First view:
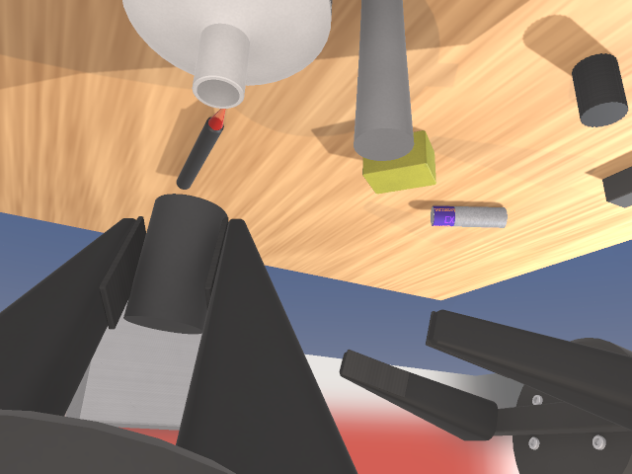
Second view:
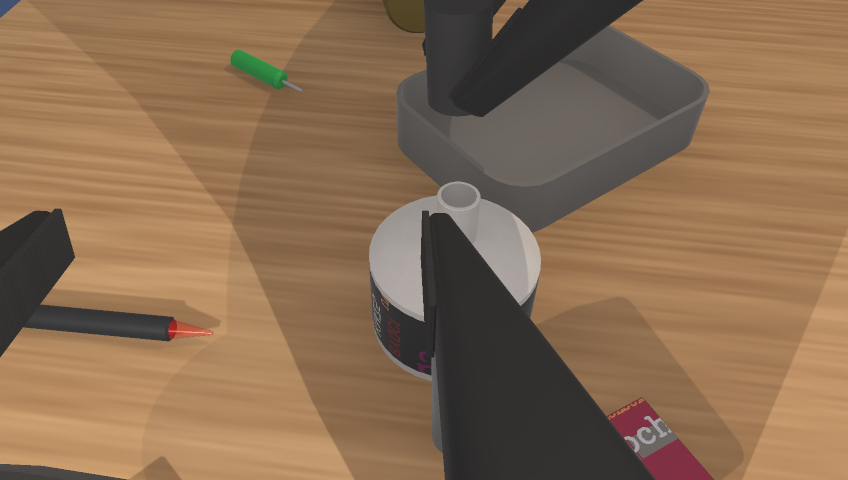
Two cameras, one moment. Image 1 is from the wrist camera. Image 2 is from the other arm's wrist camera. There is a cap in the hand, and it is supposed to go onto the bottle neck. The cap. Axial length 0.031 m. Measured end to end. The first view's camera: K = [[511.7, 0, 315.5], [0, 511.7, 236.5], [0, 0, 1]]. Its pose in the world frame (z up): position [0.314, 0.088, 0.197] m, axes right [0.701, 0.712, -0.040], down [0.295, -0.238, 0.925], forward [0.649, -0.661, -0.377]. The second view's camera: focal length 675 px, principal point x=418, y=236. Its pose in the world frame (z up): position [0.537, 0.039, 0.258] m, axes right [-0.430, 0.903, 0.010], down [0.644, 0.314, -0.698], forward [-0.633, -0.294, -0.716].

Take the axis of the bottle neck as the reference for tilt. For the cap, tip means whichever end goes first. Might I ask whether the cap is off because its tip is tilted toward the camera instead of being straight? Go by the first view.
Yes

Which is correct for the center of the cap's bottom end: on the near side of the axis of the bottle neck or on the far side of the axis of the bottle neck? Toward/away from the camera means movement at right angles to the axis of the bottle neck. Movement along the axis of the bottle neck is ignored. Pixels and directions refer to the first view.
Far side

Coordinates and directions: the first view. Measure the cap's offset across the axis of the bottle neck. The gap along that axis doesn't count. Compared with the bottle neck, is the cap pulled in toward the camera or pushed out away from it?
Pushed out

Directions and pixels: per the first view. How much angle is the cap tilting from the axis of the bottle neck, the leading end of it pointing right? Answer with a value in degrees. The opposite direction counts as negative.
5

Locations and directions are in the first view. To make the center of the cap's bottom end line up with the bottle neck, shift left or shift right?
Right
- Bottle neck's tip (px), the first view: x=218, y=93
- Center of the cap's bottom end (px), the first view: x=192, y=209
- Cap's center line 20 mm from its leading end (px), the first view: x=174, y=282
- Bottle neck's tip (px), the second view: x=458, y=195
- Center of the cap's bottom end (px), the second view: x=458, y=100
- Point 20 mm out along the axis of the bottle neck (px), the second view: x=462, y=148
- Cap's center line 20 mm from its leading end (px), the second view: x=458, y=37
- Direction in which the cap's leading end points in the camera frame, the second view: [0.04, 0.75, 0.66]
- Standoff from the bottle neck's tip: 36 mm
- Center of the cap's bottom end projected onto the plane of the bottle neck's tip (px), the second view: x=453, y=190
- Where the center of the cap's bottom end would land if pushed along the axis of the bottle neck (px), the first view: x=208, y=95

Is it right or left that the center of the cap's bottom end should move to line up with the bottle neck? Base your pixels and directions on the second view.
Right

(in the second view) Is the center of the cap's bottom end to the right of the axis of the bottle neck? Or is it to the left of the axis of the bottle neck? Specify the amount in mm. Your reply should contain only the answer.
2 mm left
